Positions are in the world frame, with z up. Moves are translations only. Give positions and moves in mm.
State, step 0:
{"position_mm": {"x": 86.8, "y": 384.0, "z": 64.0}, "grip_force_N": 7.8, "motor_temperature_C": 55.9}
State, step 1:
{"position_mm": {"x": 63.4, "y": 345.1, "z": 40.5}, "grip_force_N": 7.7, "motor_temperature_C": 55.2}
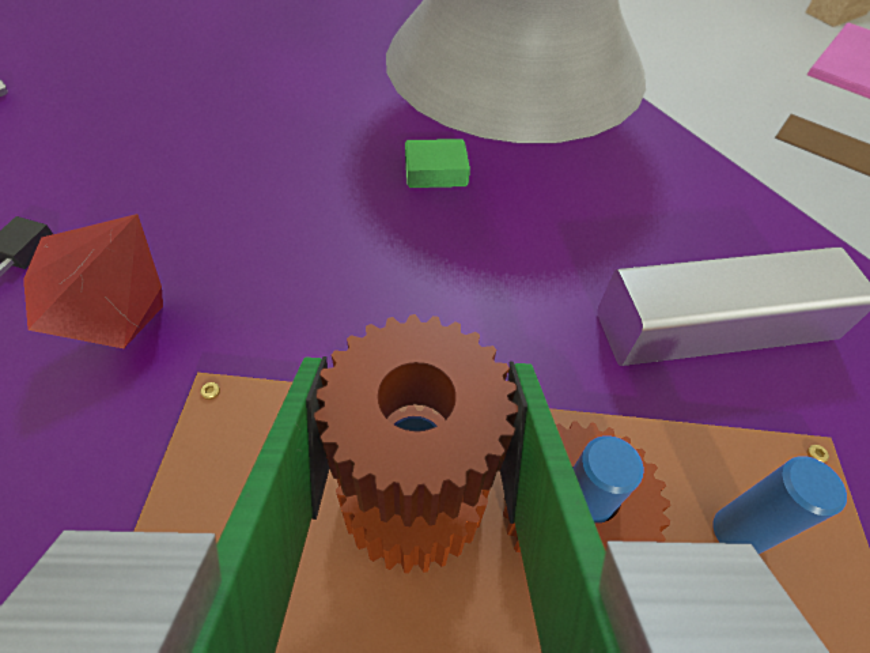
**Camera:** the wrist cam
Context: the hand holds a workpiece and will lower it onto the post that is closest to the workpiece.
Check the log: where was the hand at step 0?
{"x": 86.8, "y": 384.0, "z": 64.0}
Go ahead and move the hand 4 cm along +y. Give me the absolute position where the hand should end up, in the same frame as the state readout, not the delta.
{"x": 63.4, "y": 385.1, "z": 40.5}
